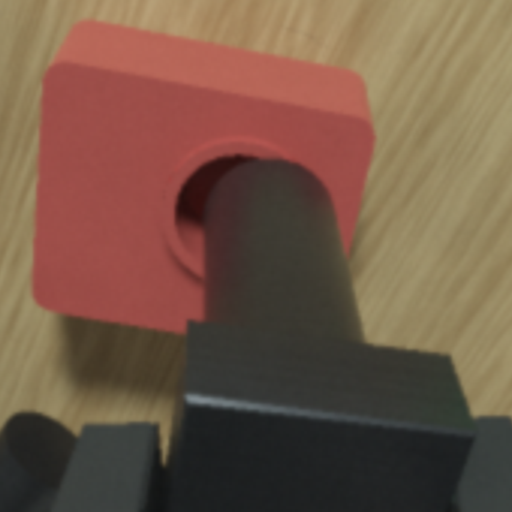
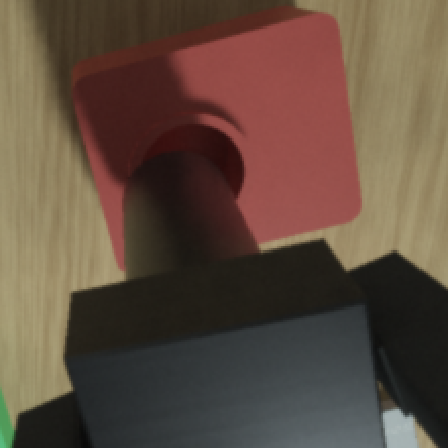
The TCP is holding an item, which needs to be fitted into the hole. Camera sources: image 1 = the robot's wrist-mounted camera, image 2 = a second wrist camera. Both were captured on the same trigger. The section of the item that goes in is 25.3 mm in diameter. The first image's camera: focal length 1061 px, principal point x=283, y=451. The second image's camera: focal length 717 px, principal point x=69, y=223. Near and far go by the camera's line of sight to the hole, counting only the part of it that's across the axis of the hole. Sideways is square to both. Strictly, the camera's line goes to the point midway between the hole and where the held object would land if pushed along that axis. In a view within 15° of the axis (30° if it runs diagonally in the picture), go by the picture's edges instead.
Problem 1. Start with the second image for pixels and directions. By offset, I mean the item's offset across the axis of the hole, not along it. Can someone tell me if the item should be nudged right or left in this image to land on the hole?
It should be nudged right.
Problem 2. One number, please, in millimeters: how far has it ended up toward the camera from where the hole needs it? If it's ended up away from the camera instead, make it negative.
-1.8 mm
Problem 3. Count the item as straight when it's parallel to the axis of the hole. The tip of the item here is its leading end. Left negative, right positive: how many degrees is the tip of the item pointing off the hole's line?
3°
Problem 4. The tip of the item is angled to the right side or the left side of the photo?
It is angled to the right side.
